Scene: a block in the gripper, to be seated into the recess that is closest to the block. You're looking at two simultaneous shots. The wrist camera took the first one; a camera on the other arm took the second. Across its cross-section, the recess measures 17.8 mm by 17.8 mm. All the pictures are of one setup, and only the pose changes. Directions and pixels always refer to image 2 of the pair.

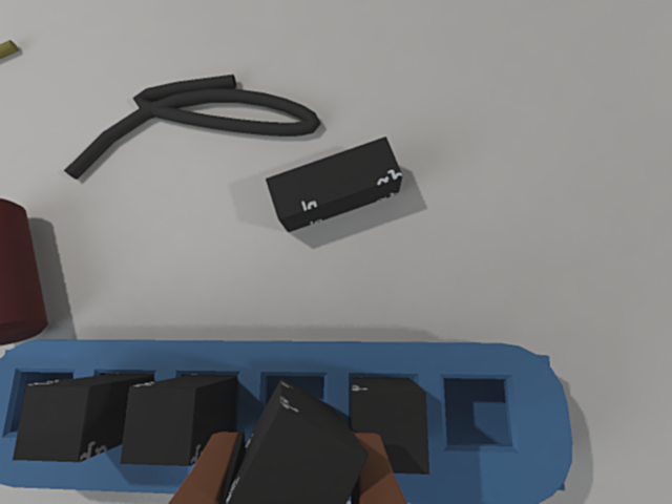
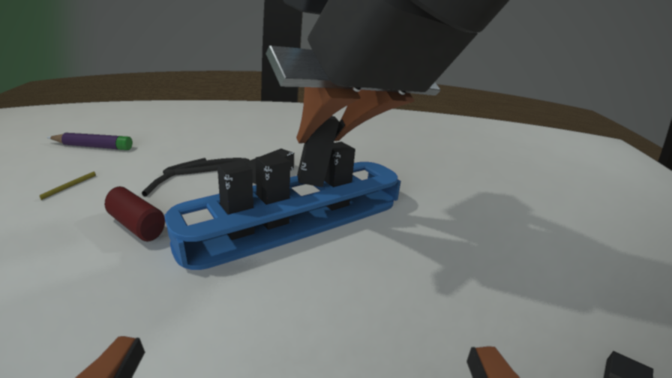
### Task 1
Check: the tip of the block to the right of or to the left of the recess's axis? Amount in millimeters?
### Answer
right, 2 mm
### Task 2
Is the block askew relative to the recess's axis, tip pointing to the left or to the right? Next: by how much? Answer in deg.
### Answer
left, 10 degrees
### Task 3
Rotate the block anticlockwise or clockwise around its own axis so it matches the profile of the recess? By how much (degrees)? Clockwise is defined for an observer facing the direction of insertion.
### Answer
anticlockwise, 28 degrees
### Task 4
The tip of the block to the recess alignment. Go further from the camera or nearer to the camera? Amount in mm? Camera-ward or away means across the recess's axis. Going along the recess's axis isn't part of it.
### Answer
further, 1 mm
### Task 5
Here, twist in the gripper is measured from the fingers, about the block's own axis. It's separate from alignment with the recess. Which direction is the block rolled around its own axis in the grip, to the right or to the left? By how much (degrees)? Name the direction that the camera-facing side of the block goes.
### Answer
left, 28 degrees
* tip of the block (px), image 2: (309, 181)
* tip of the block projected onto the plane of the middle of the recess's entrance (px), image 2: (309, 187)

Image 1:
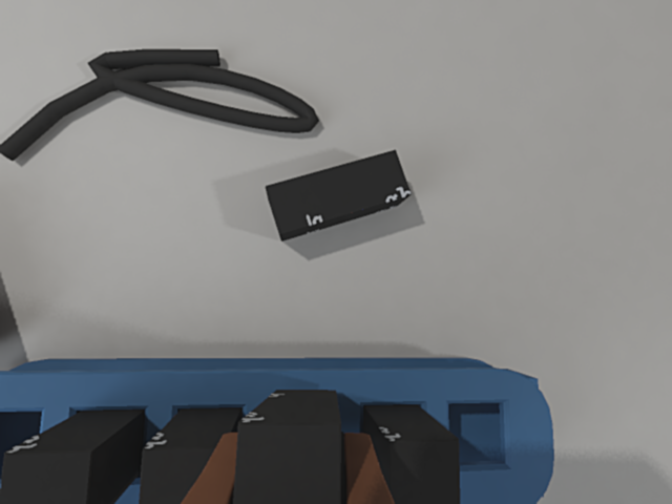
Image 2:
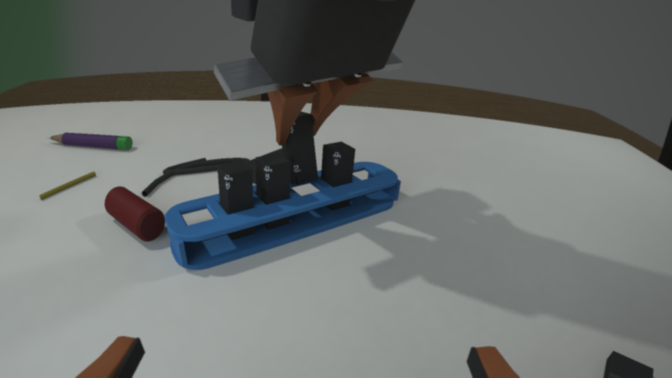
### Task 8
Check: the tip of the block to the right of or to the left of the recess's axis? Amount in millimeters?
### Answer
left, 3 mm
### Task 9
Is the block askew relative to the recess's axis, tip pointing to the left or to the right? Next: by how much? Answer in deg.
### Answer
right, 9 degrees
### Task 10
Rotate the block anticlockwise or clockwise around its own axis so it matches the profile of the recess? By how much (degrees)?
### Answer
0 degrees
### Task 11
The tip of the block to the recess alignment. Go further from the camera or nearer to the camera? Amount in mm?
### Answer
nearer, 5 mm
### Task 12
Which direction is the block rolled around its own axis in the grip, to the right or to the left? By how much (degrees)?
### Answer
0 degrees
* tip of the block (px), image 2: (302, 178)
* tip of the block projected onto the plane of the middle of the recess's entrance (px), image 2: (301, 183)

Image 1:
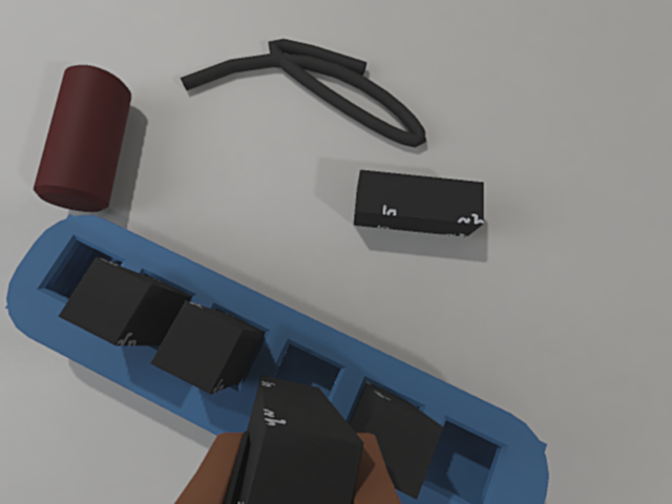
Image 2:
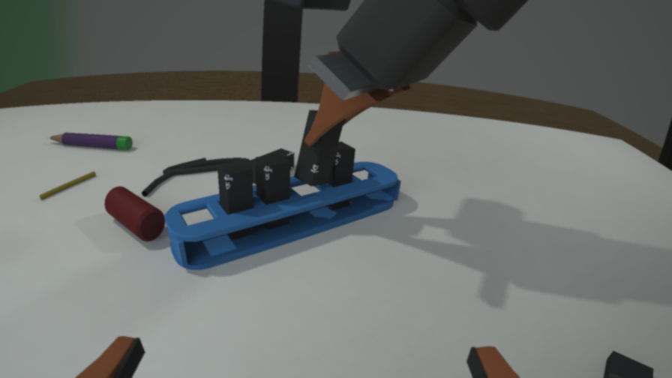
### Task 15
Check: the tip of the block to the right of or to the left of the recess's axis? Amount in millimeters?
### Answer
right, 3 mm
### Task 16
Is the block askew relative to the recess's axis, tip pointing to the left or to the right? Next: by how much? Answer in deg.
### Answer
left, 10 degrees
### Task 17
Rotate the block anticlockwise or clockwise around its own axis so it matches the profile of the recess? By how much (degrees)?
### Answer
clockwise, 12 degrees
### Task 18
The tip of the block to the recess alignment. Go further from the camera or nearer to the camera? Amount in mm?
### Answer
further, 7 mm
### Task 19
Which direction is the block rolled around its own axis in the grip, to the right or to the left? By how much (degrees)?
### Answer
left, 13 degrees
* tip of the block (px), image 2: (310, 180)
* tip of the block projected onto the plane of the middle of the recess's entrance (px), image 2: (310, 191)

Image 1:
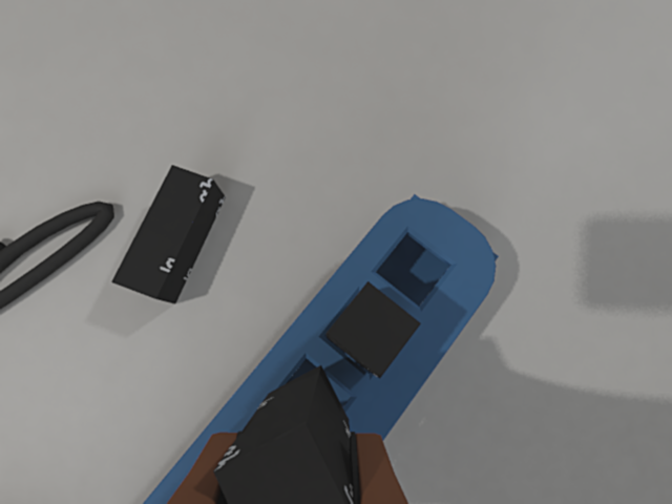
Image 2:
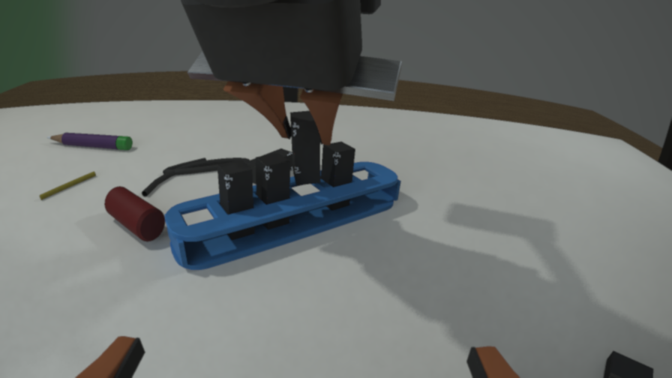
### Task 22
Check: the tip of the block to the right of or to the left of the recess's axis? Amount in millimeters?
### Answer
0 mm
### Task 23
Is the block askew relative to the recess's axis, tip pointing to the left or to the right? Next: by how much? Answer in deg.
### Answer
right, 4 degrees
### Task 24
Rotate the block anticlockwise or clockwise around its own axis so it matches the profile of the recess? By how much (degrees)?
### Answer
anticlockwise, 23 degrees
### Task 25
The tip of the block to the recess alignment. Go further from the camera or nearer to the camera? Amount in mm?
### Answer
0 mm
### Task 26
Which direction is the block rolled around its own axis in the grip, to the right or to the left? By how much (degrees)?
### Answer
right, 28 degrees
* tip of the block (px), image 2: (306, 178)
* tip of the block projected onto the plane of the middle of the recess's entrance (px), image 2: (306, 186)

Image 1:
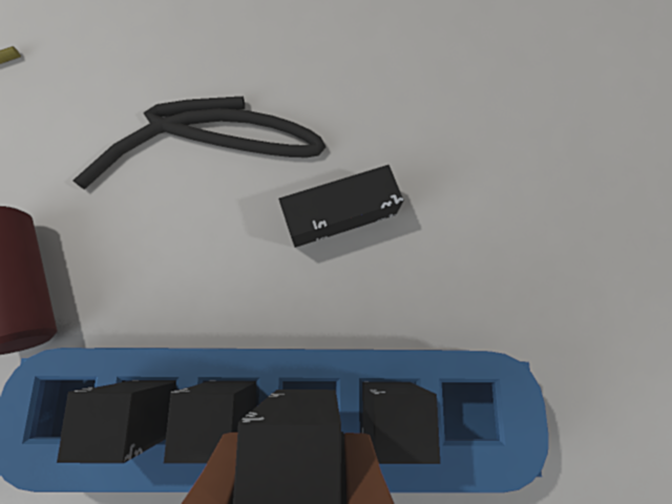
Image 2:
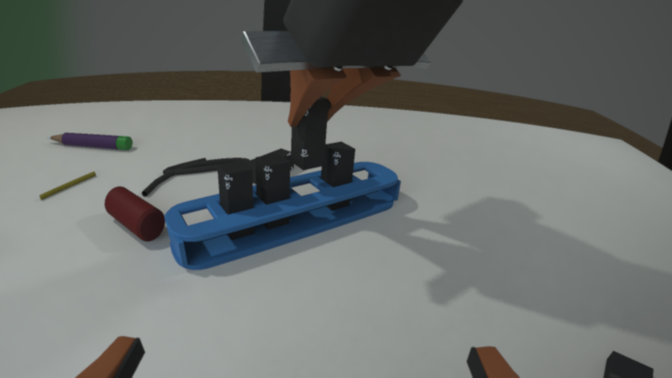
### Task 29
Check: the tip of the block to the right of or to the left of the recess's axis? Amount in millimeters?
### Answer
0 mm
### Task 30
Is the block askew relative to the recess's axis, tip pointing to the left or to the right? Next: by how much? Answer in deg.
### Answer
0 degrees
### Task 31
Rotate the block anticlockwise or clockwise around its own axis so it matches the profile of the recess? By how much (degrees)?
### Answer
0 degrees
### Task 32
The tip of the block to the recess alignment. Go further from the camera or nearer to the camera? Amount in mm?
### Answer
0 mm
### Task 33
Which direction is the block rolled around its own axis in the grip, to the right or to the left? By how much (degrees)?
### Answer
0 degrees
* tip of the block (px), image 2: (307, 164)
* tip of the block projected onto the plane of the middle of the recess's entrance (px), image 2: (306, 186)
